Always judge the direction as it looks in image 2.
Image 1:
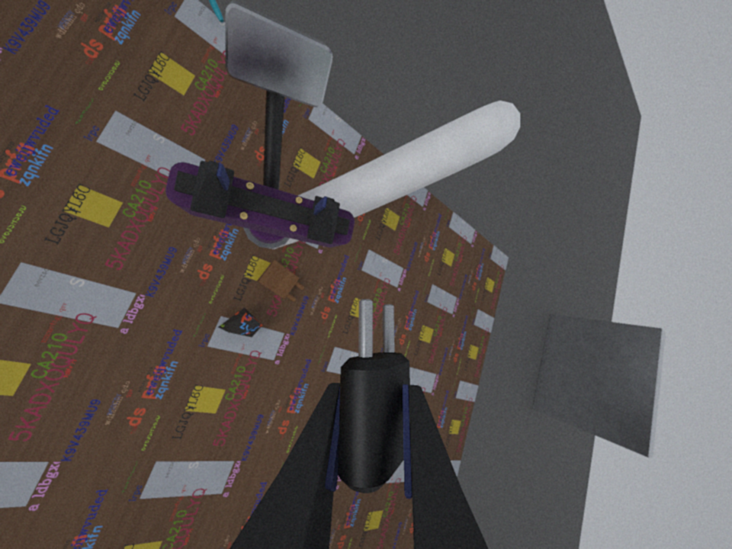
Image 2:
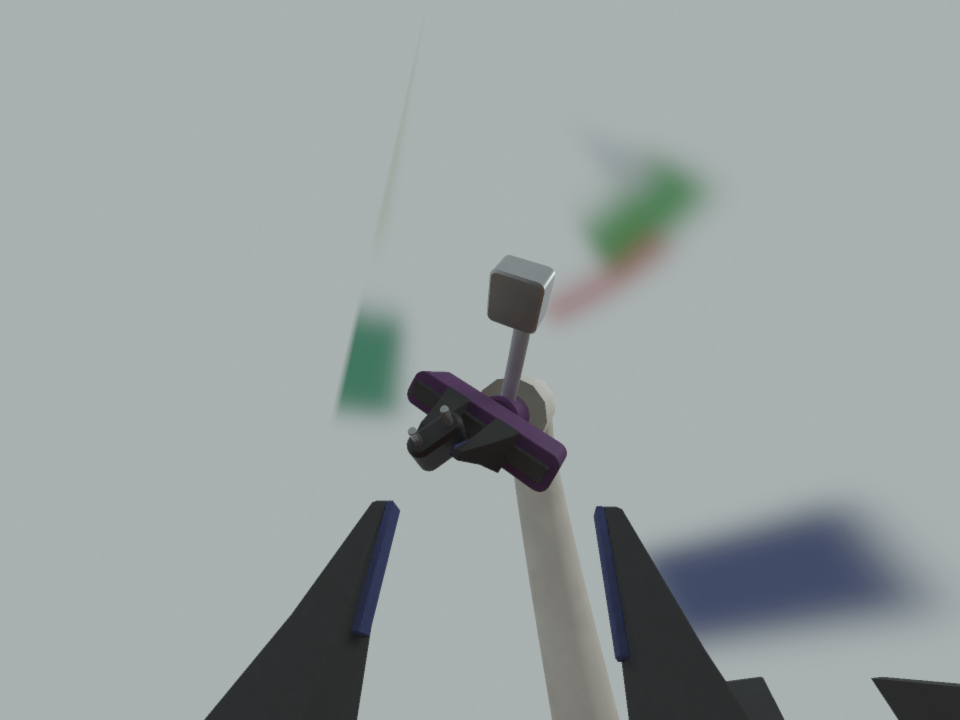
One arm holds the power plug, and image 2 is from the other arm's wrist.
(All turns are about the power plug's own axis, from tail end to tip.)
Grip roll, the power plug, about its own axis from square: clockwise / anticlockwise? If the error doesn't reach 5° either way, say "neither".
Clockwise
